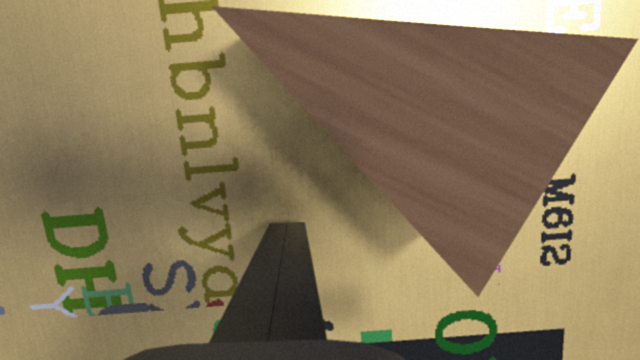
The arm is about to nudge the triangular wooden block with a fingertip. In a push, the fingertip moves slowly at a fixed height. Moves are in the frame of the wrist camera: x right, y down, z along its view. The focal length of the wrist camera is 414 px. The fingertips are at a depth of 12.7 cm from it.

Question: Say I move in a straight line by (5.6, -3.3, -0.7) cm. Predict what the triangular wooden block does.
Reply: It slides, and turns counterclockwise by about 50° (seen from above).
